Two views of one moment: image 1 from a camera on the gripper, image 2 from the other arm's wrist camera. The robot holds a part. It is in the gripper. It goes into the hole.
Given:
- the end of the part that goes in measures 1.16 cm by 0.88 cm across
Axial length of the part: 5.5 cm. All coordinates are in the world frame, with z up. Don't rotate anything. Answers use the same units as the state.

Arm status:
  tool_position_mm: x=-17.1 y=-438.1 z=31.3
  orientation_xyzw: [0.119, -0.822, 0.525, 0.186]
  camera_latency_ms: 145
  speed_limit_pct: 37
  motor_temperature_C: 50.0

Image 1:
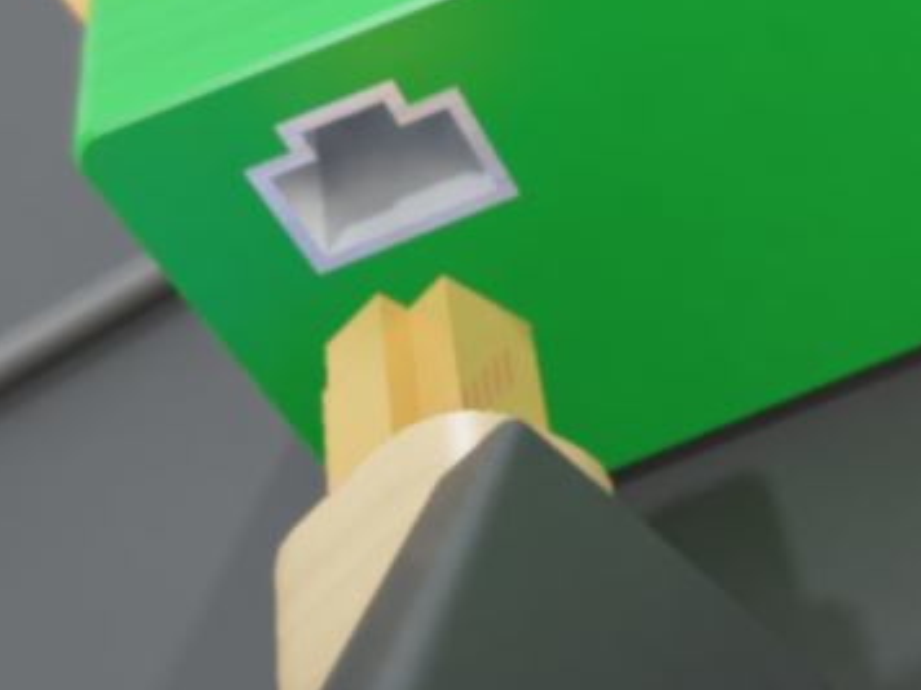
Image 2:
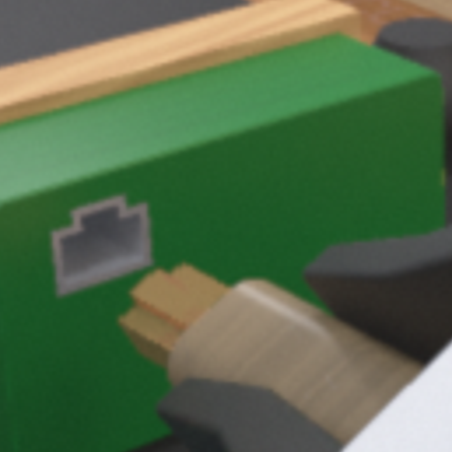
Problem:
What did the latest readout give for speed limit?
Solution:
37%
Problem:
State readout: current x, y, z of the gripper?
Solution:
x=-17.1 y=-438.1 z=31.3
